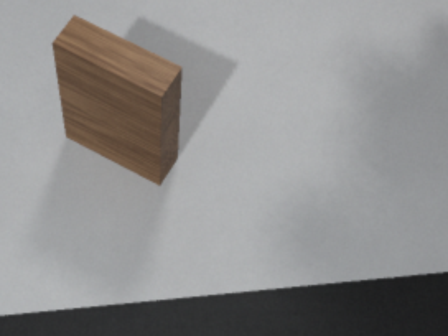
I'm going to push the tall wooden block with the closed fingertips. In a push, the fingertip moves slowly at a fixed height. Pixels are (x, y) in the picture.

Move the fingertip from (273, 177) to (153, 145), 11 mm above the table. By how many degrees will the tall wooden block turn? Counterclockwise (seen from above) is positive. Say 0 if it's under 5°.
0
